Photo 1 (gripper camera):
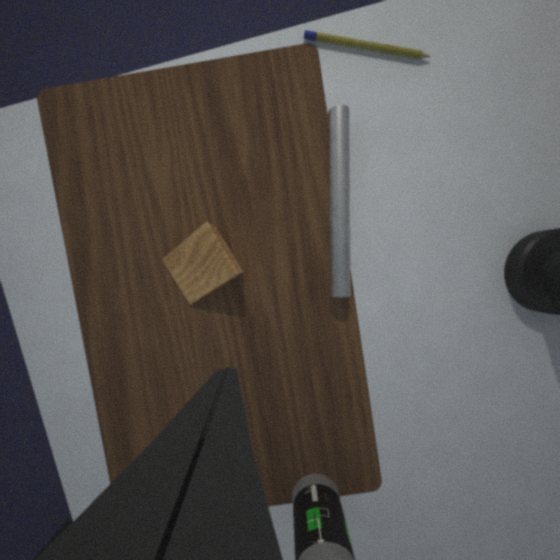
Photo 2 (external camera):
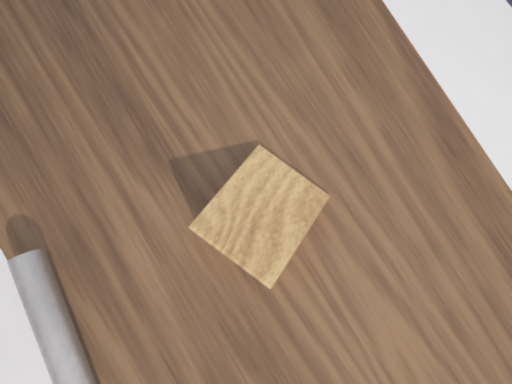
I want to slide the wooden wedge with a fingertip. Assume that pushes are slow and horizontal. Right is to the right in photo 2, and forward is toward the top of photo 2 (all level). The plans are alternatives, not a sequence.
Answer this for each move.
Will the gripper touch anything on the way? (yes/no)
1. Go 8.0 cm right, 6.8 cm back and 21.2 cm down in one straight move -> yes
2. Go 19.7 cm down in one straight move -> yes
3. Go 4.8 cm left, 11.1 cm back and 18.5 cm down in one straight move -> yes
